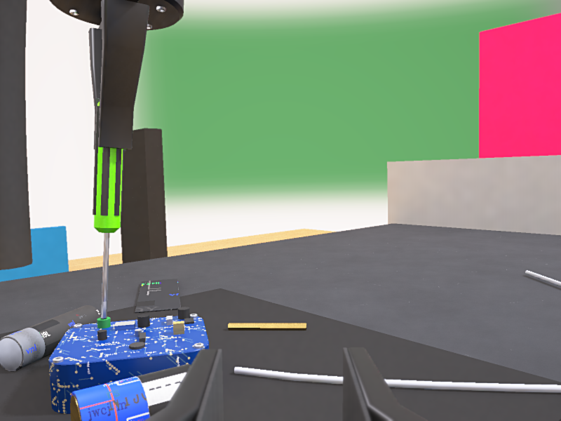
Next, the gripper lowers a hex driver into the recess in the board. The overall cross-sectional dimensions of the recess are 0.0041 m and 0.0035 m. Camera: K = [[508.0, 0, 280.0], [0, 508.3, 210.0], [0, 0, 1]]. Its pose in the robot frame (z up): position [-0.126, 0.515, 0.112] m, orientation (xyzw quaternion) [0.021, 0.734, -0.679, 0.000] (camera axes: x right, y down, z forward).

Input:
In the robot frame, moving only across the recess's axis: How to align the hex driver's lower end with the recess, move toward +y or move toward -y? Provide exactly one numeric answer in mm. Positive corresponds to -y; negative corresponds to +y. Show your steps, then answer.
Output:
Move to the right ≈ -0.2 mm, along [-0.95, -0.31, 0.00]
Move away from the viewer ≈ 0.1 mm, along [0.31, -0.95, 0.00]
y: -0.2 × -0.31 + 0.1 × -0.95 = 0.0 mm
=> 0.0

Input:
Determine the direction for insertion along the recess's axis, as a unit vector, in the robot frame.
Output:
[0.00, 0.00, -1.00]

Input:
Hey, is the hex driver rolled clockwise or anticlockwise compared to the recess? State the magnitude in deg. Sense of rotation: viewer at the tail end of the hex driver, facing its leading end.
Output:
Unclear from this view: somewhere between 4 degrees anticlockwise and 83 degrees anticlockwise. I'd look again from closer, or from another side.

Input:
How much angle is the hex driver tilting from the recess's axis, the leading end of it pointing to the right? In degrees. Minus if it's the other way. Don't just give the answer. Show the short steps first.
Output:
Leading end at (103, 318)
50 mm back along its center line: (106, 232)
If it were straight, that would be at (99, 232)
The difference has a component of 7.8 px to the right
At about 1.84 px/mm, that's 7.8 / 1.84 = 4.2 mm
Its tail end leans asin(4.2 / 50) = 5° that way, so its leading end points to the left
=> -5

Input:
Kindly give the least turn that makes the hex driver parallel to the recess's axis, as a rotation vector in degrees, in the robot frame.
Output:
[-3, 4, 0]

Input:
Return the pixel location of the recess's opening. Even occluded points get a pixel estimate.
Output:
(103, 318)

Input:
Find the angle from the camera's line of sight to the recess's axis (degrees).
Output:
75 degrees

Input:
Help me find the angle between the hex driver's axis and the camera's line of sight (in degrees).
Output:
77 degrees

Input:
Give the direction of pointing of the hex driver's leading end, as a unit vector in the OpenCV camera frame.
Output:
[-0.04, 1.00, 0.02]

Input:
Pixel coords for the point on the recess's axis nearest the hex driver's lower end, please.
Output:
(103, 318)

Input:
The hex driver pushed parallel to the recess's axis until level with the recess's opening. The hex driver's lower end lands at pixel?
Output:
(103, 318)
